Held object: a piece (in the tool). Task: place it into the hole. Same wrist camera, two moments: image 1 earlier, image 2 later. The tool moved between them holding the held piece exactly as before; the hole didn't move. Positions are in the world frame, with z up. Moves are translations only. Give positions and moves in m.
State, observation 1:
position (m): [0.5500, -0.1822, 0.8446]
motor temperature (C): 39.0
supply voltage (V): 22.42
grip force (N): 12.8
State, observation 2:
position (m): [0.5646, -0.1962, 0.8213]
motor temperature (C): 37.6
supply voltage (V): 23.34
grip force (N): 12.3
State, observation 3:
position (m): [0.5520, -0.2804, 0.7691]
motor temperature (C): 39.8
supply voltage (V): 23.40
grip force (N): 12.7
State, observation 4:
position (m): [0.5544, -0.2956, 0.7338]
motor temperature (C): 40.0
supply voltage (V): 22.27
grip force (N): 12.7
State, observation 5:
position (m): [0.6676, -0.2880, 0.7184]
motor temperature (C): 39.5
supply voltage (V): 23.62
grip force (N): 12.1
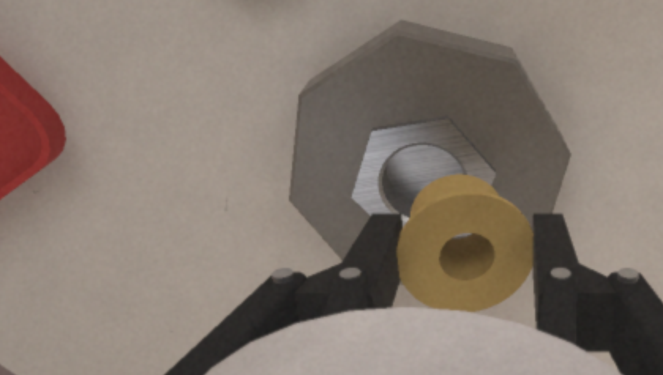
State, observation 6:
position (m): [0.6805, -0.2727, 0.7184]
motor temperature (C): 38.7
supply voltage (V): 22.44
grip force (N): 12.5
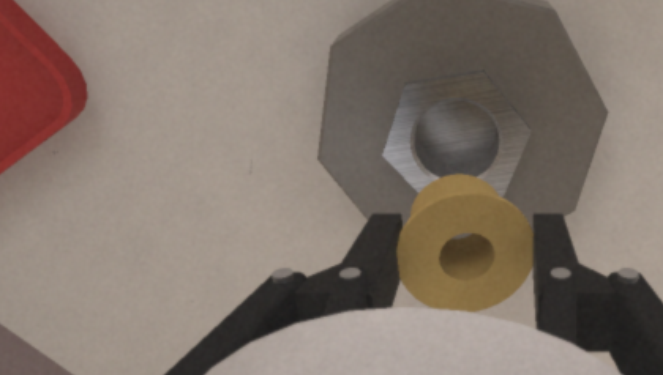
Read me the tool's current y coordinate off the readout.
-0.2727
